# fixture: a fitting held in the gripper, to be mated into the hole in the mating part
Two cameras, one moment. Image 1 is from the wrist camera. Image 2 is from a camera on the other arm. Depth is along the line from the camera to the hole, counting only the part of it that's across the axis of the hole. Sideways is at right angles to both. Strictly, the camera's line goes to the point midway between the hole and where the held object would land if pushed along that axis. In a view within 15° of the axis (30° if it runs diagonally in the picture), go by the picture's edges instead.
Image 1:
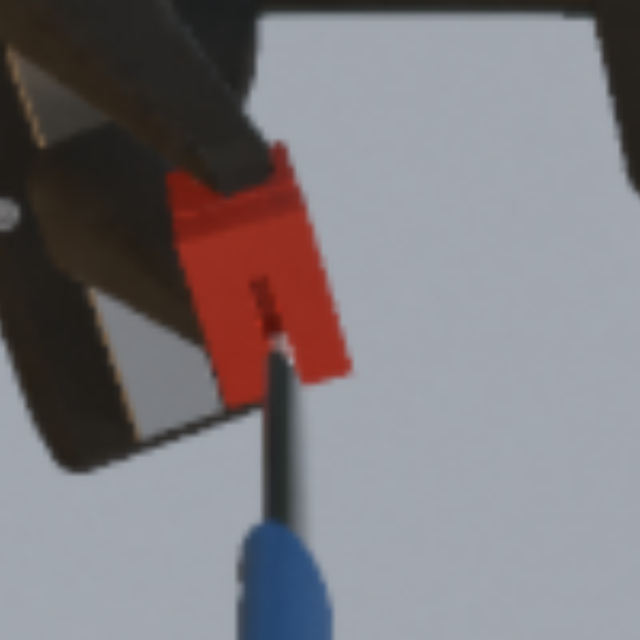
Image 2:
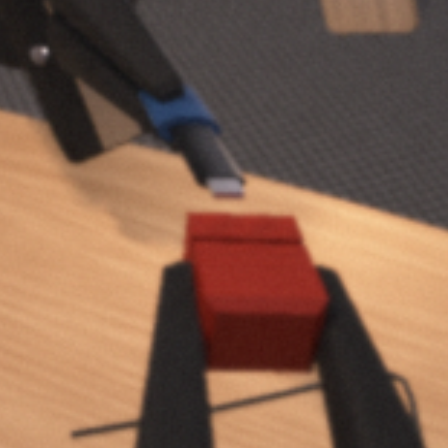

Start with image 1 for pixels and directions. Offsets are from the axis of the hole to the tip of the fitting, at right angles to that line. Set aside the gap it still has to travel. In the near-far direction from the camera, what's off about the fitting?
It's too near the camera.
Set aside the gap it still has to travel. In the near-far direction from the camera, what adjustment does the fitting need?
Move it farther from the camera.
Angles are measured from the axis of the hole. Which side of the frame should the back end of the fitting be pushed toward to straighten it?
Right
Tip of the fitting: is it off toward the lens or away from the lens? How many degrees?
Toward the lens, 4°
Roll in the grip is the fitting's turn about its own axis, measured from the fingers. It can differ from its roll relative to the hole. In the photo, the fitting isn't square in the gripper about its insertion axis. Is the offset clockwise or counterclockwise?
Counterclockwise
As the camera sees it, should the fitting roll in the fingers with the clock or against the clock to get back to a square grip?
with the clock
